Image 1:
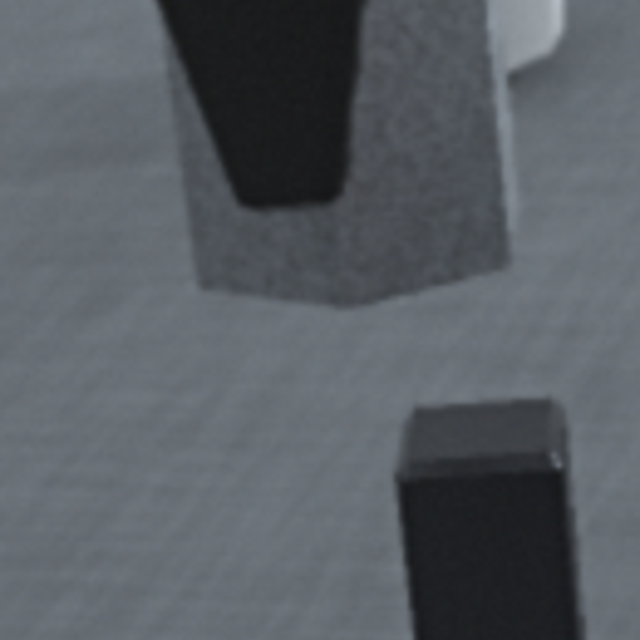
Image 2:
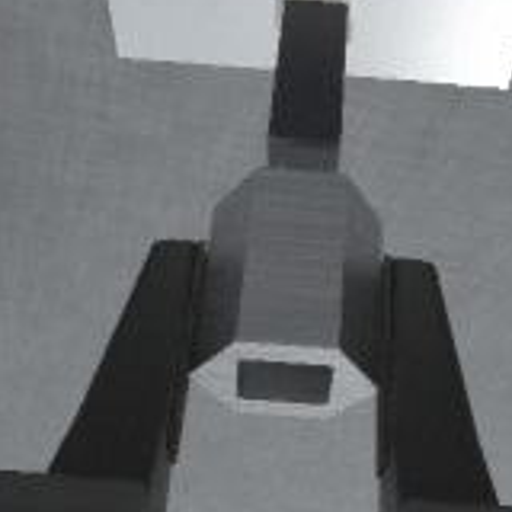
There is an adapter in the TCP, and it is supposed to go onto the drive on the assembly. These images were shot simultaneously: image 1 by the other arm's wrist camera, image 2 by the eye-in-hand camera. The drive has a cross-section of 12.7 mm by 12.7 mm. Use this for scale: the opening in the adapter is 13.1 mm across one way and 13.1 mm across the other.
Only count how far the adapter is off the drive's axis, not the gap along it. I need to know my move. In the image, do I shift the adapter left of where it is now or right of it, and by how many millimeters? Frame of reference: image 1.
Right of it, 7.4 mm
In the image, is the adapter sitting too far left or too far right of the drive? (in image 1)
Left
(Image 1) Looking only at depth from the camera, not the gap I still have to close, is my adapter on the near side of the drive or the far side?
It's on the far side.
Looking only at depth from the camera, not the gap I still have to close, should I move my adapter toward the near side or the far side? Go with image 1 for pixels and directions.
Toward the near side.
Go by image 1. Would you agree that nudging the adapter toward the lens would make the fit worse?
No
